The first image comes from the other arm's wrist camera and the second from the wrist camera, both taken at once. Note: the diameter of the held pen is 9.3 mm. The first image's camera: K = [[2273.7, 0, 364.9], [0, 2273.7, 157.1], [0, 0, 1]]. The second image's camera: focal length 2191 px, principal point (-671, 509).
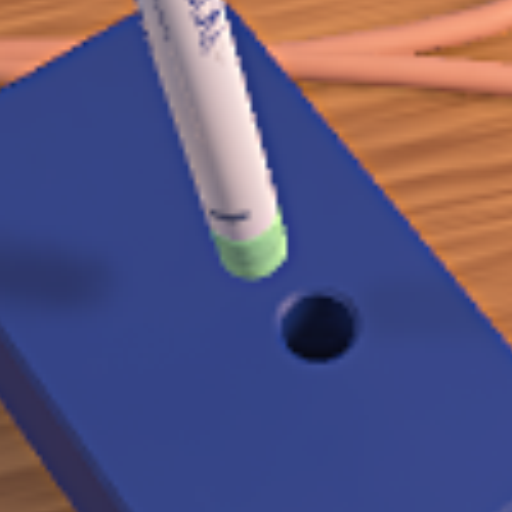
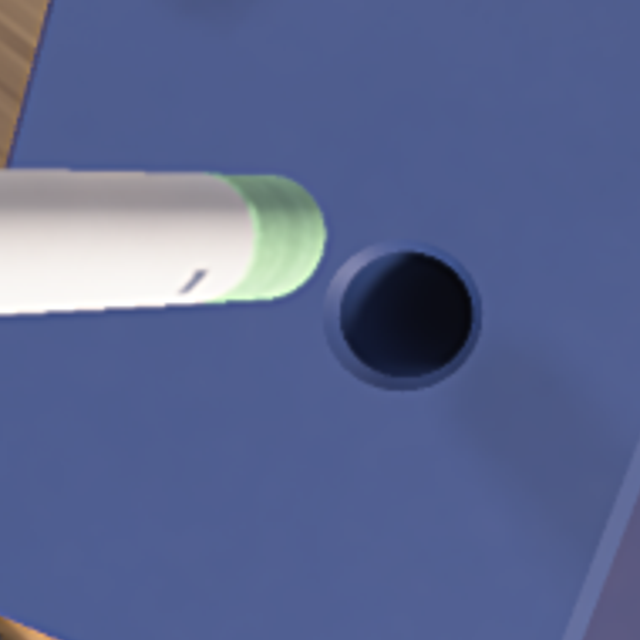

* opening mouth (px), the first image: (317, 324)
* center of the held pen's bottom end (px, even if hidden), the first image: (254, 250)
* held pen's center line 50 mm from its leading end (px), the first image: (195, 56)
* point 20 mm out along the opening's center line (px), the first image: (314, 258)
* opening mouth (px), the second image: (400, 316)
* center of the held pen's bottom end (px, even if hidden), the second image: (269, 236)
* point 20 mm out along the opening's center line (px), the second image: (305, 340)
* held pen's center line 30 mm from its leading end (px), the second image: (61, 240)
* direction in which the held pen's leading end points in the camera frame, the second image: [0.75, -0.09, 0.66]
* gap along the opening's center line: 18 mm
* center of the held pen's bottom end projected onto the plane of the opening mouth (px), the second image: (359, 221)
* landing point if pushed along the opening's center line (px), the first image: (260, 311)
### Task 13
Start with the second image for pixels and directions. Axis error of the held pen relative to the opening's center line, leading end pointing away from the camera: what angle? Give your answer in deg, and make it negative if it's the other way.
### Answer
-3
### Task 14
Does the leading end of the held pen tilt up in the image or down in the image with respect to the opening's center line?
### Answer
down
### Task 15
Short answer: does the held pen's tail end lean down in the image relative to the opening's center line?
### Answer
no
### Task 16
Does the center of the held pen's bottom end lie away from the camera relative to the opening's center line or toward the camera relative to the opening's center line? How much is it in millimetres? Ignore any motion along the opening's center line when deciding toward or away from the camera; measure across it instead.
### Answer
away, 2 mm
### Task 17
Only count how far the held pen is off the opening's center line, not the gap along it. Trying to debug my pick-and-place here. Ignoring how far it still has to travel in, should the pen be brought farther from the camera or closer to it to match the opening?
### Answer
Closer
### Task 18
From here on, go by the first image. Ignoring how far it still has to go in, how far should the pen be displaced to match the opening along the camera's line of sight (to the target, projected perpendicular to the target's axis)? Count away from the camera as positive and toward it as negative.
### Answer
-3 mm
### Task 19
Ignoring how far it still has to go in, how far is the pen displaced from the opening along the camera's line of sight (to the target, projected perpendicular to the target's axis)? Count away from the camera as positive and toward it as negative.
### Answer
+3 mm
